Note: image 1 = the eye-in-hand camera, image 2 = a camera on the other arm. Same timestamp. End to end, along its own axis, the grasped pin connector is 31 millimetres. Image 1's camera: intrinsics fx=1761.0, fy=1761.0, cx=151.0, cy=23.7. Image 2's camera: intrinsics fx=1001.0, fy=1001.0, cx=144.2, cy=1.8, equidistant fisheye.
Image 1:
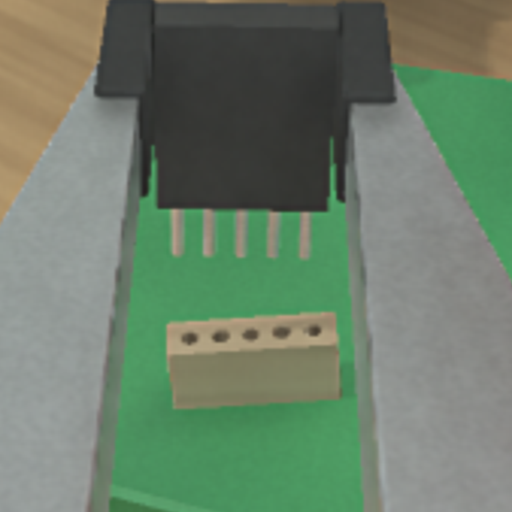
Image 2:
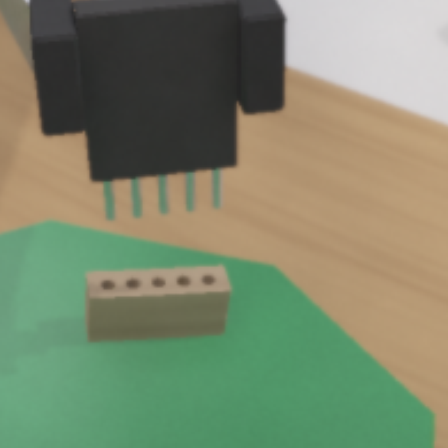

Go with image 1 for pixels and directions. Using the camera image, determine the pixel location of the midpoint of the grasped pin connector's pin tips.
[241, 253]
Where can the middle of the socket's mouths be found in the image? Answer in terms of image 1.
[251, 333]
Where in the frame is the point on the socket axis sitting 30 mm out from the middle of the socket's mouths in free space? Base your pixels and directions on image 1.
[225, 119]
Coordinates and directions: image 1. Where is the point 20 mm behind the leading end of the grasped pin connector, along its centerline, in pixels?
[244, 102]
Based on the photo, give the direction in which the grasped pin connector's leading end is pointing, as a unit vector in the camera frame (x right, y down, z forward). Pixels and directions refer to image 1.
[0.01, 0.86, 0.52]
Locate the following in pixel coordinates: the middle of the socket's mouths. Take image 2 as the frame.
[158, 281]
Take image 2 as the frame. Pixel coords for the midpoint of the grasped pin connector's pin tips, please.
[164, 211]
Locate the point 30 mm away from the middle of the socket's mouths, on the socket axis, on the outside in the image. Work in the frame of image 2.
[175, 93]
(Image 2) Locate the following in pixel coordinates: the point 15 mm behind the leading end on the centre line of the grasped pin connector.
[160, 116]
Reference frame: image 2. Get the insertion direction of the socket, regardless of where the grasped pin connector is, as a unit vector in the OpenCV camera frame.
[-0.06, 0.91, 0.42]
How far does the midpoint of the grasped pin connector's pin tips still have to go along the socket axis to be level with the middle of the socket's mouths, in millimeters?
11.9 mm
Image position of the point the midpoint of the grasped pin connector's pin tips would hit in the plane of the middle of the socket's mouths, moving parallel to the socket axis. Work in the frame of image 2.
[158, 280]
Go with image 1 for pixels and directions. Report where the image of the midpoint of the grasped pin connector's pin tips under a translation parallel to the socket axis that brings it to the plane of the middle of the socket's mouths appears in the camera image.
[251, 334]
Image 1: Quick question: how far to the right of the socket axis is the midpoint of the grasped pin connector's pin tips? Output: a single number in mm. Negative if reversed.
0.0
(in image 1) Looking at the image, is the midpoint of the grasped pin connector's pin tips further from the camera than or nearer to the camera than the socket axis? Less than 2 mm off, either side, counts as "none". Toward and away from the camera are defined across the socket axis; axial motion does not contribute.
none
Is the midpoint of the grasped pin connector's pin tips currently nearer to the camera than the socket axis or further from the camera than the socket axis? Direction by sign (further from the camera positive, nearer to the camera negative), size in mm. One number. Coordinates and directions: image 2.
0.2
